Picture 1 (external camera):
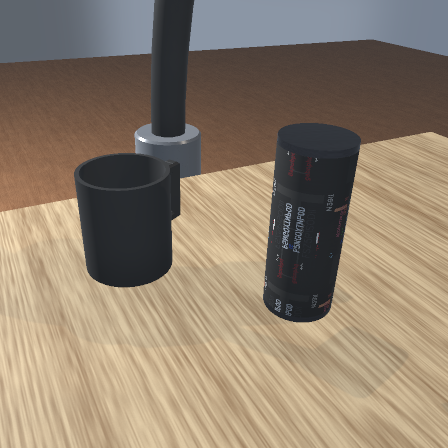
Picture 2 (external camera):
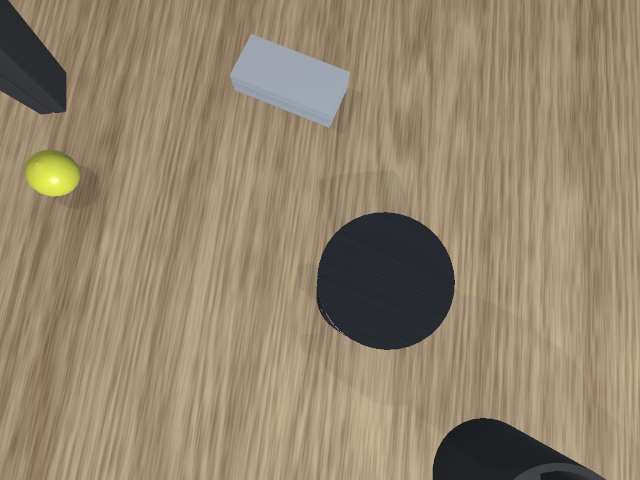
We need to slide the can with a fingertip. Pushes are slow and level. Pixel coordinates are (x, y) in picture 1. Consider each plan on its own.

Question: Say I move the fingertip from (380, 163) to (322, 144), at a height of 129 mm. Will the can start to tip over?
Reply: Yes.

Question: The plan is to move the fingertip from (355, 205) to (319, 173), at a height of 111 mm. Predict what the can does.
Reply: It starts to tip over.
